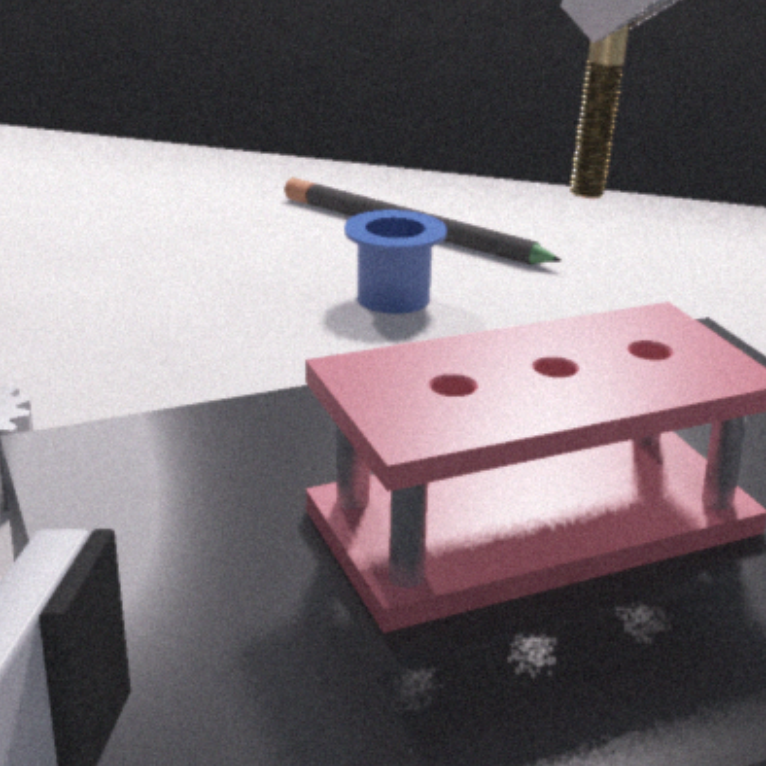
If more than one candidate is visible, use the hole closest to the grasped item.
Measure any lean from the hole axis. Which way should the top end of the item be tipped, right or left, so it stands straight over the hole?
It should be tipped left.
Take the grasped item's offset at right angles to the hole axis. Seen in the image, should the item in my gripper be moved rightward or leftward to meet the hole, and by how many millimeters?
Leftward, 2.4 mm
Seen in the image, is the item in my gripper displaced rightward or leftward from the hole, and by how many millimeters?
Rightward, 2.4 mm
